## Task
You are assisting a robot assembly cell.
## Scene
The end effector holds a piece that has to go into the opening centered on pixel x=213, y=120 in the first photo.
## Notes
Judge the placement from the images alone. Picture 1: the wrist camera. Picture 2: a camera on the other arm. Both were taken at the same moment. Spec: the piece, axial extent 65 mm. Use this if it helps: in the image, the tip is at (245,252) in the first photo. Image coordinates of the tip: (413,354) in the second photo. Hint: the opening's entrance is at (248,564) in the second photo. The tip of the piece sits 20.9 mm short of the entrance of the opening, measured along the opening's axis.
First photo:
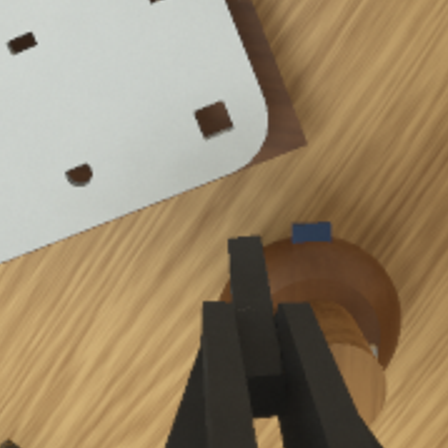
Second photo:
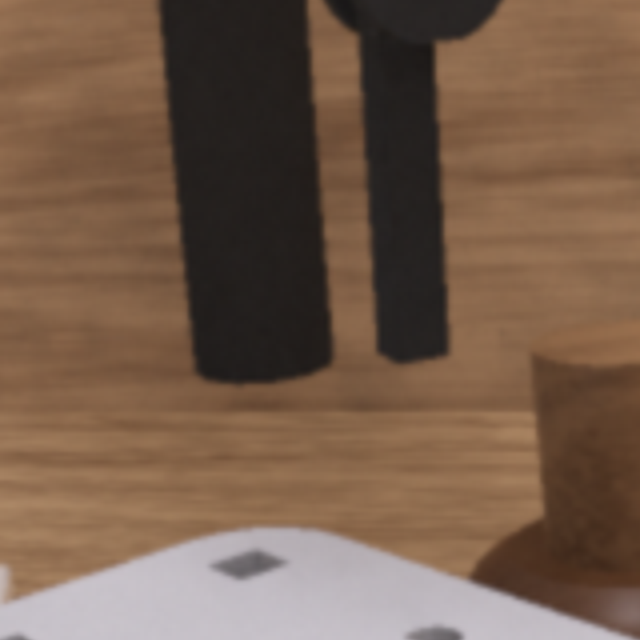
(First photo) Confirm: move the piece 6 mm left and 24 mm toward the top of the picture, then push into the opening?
Not yet. Swing the piece's rear end 2° right, pivoting on its tip. Turn it 16° counterclockwise, as seen from its rear end. Then make that move, and slide it straight in.

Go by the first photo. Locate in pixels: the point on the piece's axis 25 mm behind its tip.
(250,295)

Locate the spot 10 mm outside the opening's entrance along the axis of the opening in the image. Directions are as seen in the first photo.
(215,128)

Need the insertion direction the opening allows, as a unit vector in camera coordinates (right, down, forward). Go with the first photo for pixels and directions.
[0.03, -0.25, 0.97]

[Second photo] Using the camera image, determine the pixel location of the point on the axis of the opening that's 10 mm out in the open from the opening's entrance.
(239,485)

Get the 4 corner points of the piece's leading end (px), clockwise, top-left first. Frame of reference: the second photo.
(375,352), (426,343), (452,356), (399,365)

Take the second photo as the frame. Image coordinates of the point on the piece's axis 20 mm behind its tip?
(404,193)

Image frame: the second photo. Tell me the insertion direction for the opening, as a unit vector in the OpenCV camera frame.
[0.07, 0.95, 0.29]

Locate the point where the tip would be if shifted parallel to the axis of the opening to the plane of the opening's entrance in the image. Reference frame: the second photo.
(425,513)

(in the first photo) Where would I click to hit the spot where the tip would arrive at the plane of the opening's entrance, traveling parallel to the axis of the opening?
(238,223)

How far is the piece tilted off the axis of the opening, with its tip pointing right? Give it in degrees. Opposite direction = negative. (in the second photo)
-1

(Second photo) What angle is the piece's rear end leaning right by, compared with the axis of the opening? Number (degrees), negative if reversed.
+1
